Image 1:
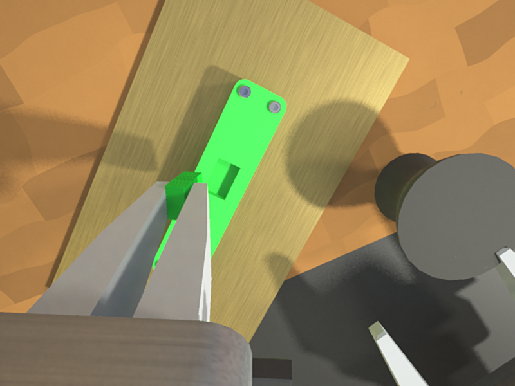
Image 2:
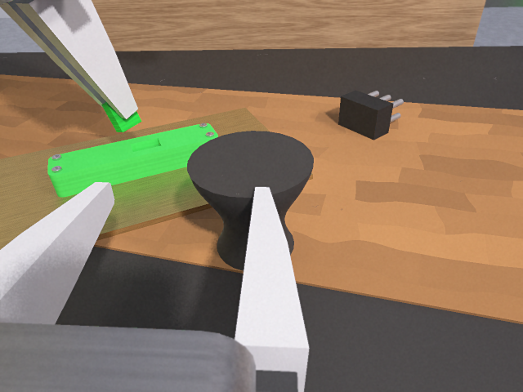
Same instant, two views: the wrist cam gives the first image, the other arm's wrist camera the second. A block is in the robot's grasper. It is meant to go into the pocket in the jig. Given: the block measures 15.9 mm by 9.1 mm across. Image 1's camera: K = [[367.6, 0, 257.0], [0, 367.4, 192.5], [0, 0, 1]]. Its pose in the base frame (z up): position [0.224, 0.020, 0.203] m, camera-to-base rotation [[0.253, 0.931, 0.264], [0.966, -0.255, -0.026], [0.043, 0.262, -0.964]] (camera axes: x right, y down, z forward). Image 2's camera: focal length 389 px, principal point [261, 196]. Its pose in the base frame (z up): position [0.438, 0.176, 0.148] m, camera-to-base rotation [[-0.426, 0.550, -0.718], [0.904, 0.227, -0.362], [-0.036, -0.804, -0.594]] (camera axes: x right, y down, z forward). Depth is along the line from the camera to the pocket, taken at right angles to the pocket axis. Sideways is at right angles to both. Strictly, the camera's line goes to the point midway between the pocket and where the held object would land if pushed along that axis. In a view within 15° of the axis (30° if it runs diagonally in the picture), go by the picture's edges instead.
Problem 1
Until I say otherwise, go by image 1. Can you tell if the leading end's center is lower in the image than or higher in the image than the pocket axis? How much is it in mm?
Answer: lower, 1.4 mm

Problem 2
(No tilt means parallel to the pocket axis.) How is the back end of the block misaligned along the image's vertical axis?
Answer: Tilted down

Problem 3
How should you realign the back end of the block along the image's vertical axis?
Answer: Tilt it up

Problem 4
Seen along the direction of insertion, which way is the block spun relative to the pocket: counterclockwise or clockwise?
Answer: It's spun counterclockwise.

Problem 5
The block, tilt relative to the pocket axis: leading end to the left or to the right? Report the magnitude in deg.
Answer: right, 16°

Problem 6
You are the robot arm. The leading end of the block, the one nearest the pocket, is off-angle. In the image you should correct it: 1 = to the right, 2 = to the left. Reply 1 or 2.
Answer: 2
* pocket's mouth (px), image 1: [221, 179]
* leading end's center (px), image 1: [194, 187]
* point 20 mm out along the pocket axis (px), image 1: [219, 189]
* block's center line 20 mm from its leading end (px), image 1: [176, 203]
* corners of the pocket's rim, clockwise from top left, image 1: [218, 157], [240, 168], [224, 200], [203, 190]
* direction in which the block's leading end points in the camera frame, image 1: [0.23, -0.36, 0.90]
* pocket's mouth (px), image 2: [145, 144]
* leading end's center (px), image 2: [129, 126]
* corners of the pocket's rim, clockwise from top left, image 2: [130, 144], [157, 138], [161, 145], [133, 152]
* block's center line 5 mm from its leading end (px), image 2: [125, 120]
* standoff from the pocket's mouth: 10.4 mm
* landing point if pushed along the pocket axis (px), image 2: [133, 140]
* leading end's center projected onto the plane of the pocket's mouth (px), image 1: [196, 182]

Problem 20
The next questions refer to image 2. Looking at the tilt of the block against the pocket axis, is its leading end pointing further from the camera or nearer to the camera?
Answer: nearer
